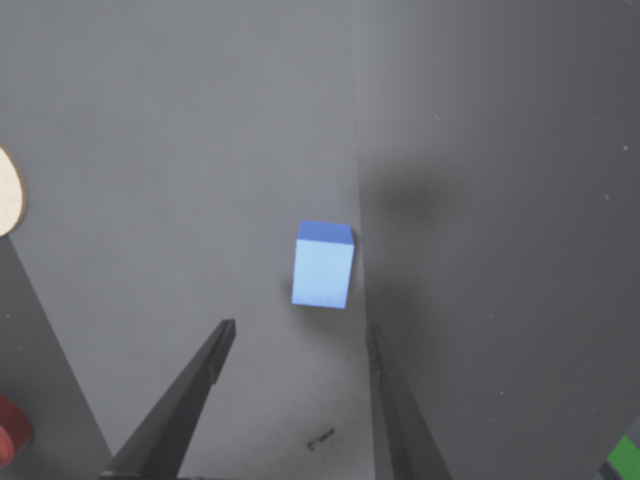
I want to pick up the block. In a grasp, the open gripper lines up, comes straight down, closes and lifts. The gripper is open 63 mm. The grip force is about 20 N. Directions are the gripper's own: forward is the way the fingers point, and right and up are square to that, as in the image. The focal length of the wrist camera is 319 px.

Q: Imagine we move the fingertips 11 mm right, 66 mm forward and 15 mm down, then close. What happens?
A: It's held firmly, and lifts cleanly.

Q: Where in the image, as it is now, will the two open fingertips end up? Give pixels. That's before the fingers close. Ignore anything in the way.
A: (277, 287) and (368, 289)

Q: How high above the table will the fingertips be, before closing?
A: 22 mm

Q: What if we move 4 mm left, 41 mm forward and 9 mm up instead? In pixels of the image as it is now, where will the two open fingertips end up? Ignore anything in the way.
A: (245, 270) and (351, 273)

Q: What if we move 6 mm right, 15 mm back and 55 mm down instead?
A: (248, 437) and (373, 440)

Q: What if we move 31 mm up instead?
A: (230, 269) and (370, 272)

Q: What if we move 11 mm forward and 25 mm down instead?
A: (244, 352) and (360, 355)

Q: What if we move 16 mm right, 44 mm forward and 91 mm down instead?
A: (285, 395) and (373, 398)

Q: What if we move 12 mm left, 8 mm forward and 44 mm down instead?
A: (225, 384) and (337, 387)

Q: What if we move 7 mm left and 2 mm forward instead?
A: (221, 323) and (349, 326)

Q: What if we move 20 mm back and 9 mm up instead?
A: (221, 337) and (372, 340)
